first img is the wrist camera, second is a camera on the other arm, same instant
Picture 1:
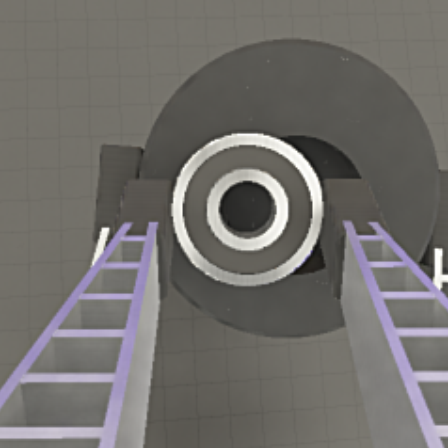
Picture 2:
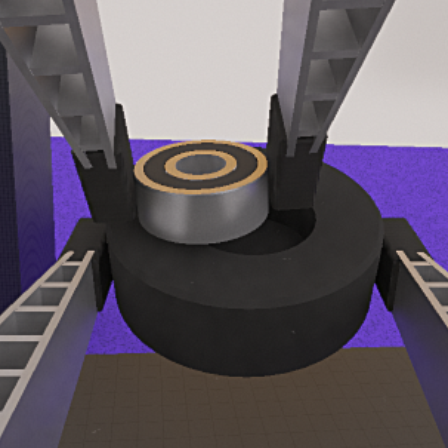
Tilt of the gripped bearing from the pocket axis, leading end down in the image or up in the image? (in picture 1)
down
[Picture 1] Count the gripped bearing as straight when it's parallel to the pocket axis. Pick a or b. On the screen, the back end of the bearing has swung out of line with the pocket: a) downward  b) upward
b
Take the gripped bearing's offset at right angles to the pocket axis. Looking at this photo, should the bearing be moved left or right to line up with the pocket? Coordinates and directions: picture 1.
It should be moved right.
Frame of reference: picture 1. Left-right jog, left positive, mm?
-12.3 mm
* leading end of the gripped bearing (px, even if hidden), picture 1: x=245, y=206
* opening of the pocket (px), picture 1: x=296, y=205
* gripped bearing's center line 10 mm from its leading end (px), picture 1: x=247, y=208
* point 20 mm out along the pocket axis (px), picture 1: x=309, y=221
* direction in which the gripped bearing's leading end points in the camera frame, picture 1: [0.00, 0.00, 1.00]
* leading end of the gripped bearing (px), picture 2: x=203, y=209
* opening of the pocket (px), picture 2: x=250, y=214
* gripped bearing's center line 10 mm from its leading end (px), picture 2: x=201, y=174
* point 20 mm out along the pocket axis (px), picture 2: x=253, y=146
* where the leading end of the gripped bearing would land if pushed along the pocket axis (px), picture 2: x=203, y=215
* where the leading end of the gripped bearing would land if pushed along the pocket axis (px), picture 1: x=245, y=204
